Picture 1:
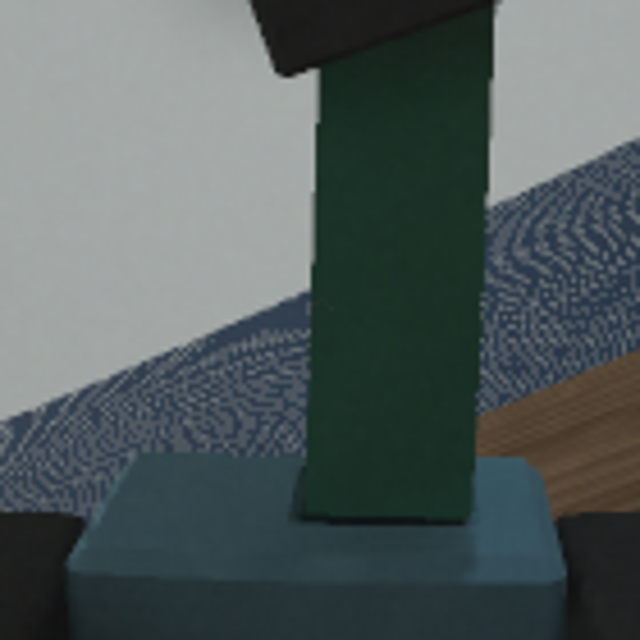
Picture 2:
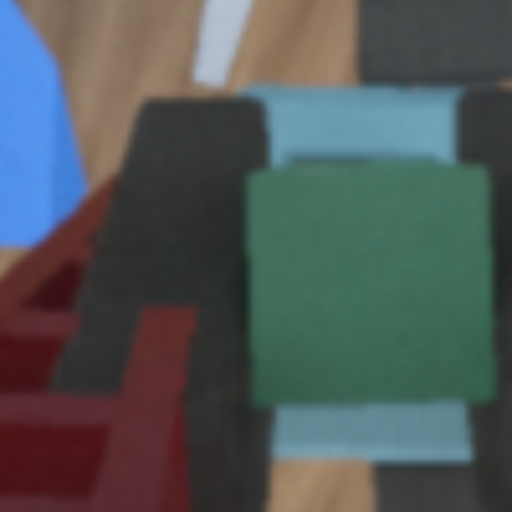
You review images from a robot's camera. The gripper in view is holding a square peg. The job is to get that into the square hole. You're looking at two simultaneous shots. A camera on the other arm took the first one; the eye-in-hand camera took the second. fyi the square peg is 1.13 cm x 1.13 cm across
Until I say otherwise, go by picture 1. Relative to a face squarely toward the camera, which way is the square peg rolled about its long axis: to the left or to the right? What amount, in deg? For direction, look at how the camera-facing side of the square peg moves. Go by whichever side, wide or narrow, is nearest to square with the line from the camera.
3° right

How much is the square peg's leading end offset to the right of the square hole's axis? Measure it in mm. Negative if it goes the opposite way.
0

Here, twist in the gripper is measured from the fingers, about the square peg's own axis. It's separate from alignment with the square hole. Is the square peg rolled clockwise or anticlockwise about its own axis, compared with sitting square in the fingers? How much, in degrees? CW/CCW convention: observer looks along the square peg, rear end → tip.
0°

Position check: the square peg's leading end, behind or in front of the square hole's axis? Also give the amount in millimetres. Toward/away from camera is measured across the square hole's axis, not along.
0 mm

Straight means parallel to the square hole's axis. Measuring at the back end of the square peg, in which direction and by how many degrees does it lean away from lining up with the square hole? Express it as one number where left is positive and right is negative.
-2°

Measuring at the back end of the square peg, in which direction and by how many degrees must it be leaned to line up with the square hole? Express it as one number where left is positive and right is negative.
+2°
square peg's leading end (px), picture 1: [385, 490]
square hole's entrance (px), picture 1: [384, 495]
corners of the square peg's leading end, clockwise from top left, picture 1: [306, 463], [458, 467], [471, 518], [303, 514]
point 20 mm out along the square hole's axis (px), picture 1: [386, 218]
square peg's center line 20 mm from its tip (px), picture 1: [396, 213]
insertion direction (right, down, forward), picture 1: [0.00, 1.00, -0.01]
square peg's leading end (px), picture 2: [358, 226]
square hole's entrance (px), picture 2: [358, 227]
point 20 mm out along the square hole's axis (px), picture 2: [358, 248]
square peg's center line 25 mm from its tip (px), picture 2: [361, 243]
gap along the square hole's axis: 0 mm
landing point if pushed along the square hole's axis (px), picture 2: [358, 226]
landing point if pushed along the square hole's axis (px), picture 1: [385, 495]

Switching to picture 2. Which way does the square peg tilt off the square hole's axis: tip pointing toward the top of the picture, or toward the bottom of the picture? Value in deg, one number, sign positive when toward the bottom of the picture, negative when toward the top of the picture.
2

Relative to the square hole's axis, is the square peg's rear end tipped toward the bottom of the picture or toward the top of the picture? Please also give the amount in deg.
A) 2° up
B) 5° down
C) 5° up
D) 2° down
A
